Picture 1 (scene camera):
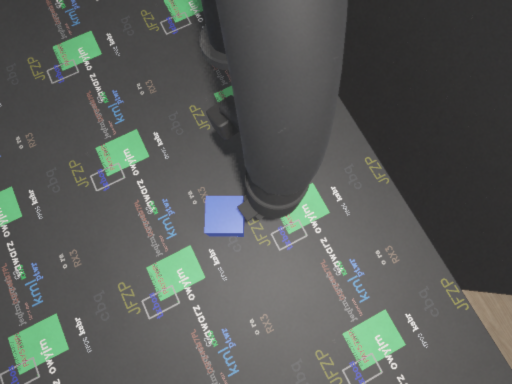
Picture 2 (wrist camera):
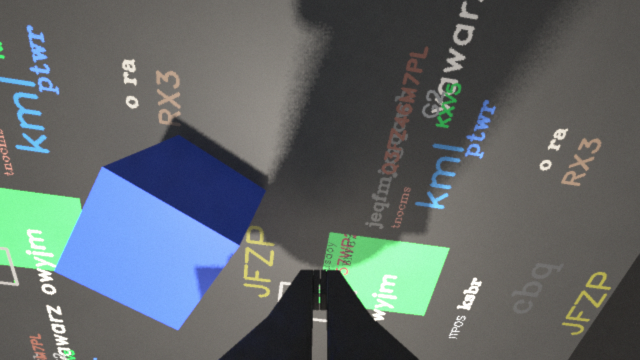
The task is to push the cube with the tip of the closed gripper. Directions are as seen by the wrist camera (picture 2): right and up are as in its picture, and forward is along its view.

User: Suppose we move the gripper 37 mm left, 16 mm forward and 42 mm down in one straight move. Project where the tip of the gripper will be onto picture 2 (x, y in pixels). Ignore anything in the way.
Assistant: [242, 351]

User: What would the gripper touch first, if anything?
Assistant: Nothing

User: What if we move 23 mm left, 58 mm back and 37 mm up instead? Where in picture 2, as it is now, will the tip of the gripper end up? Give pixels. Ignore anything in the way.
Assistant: [211, 200]

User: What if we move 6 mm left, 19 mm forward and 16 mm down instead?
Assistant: [307, 295]
